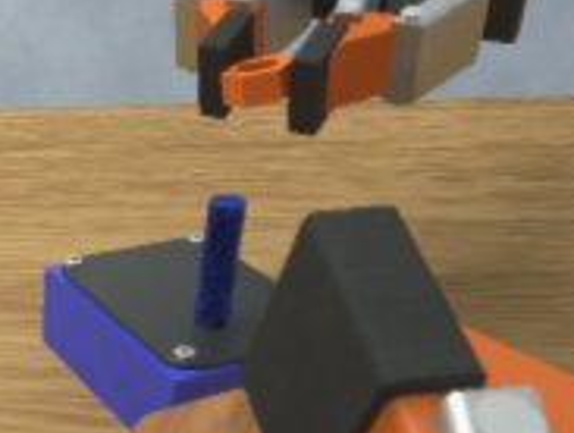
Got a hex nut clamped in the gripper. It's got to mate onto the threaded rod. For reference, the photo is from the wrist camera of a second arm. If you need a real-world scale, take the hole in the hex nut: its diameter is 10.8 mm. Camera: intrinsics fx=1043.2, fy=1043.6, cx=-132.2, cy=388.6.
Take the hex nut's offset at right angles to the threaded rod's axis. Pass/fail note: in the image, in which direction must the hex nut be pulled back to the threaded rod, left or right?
Left
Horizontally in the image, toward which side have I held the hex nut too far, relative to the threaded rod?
The right.
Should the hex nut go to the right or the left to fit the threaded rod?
It should go to the left.
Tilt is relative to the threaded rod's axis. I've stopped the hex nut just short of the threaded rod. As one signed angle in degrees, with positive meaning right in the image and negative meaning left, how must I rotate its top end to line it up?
13°
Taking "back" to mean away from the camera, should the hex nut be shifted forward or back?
forward
